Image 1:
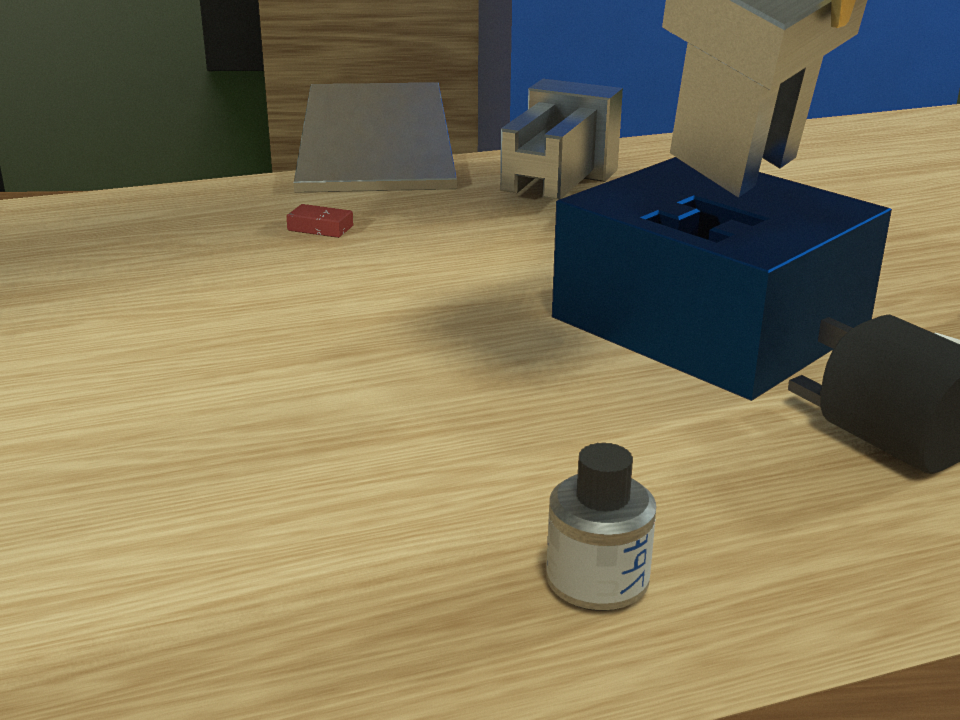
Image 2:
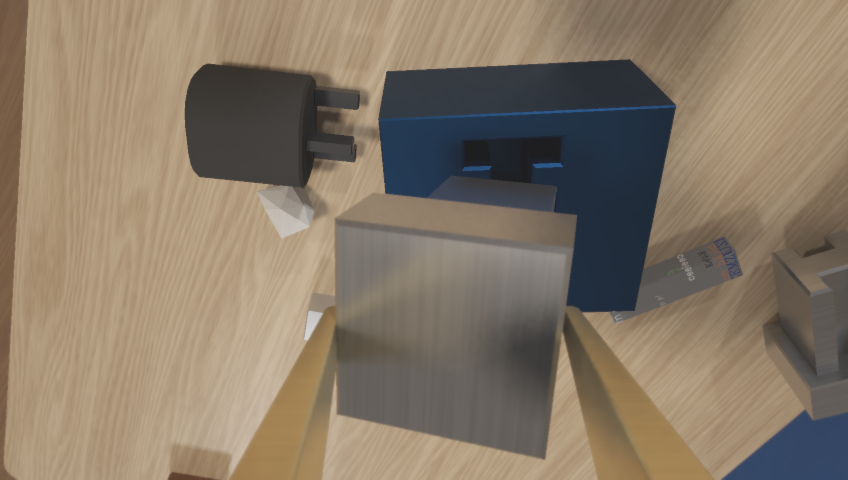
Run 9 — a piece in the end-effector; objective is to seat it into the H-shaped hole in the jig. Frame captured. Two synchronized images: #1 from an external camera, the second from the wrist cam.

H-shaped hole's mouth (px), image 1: (704, 217)
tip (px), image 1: (732, 158)
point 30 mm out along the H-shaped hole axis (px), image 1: (713, 136)
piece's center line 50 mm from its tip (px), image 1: (758, 34)
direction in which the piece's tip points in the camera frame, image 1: [-0.01, 0.65, 0.76]
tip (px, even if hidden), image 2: (499, 229)
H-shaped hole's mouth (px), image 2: (511, 183)
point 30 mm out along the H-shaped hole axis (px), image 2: (524, 232)
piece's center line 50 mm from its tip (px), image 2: (465, 294)
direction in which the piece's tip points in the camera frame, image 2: [0.28, -0.31, 0.91]
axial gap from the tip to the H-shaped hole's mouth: 23.3 mm
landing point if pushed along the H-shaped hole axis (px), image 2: (491, 192)
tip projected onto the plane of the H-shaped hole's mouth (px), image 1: (725, 220)
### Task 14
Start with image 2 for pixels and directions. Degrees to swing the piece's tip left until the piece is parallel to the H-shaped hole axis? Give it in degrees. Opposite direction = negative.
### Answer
11
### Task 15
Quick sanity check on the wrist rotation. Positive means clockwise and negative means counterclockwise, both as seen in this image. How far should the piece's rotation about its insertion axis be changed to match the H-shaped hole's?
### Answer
-3°
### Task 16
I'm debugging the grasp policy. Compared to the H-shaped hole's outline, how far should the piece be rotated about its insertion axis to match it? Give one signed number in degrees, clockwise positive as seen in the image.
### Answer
-3°
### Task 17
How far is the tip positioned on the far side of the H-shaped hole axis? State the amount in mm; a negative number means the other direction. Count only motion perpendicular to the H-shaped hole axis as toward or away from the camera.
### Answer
1.5
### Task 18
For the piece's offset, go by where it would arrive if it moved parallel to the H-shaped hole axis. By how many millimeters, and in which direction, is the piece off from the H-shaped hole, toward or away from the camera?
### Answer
1.5 mm away from the camera
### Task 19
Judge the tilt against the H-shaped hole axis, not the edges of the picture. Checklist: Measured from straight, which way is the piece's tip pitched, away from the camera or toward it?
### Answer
The tip is pitched 19° away from the camera.
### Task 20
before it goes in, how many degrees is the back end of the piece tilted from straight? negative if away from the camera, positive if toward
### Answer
+19°
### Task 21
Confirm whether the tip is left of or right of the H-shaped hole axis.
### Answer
left
